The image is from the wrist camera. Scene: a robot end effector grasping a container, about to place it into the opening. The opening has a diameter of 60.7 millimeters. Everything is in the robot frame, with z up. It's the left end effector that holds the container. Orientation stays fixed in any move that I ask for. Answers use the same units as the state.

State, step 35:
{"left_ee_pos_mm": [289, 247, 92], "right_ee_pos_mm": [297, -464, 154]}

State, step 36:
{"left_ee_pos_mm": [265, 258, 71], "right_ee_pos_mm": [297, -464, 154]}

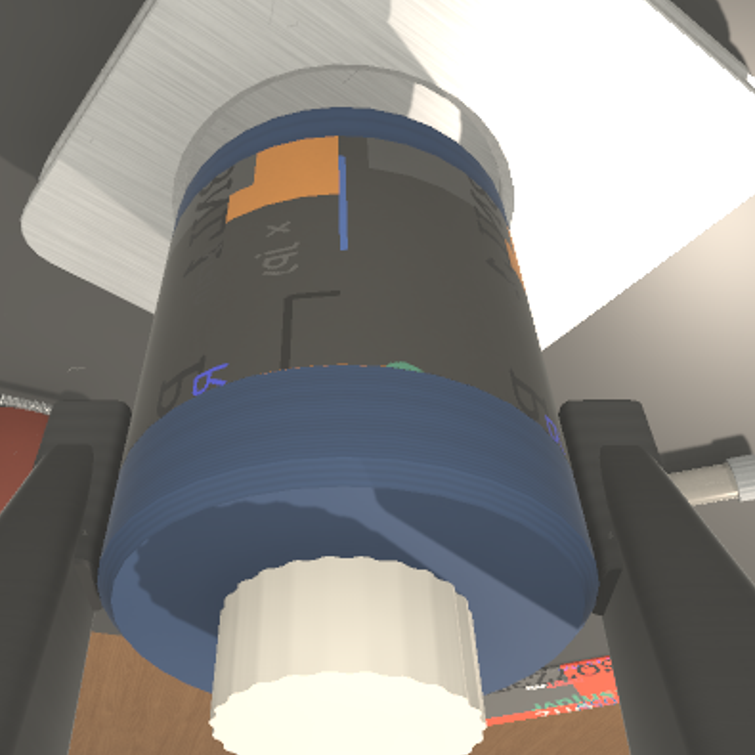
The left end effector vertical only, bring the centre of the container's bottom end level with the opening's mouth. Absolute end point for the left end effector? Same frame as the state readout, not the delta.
[265, 258, 62]

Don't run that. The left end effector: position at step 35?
[289, 247, 92]
